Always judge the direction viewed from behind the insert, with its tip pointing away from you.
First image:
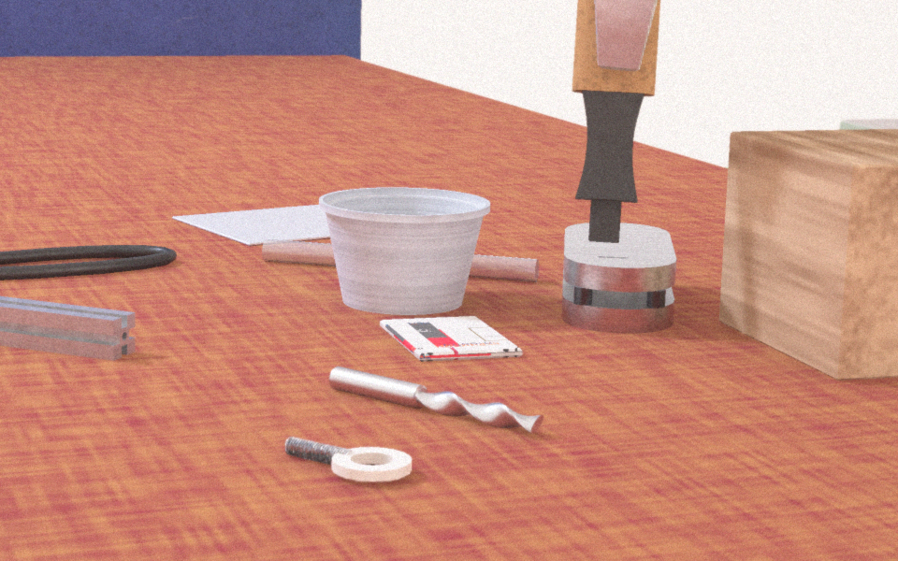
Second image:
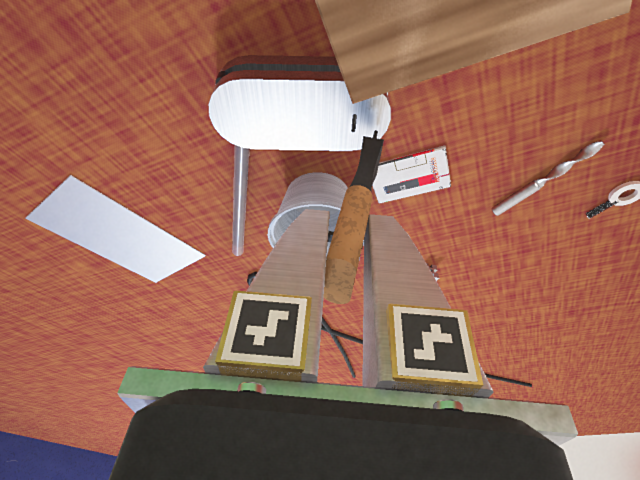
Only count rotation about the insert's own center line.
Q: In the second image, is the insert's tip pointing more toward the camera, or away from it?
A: Away
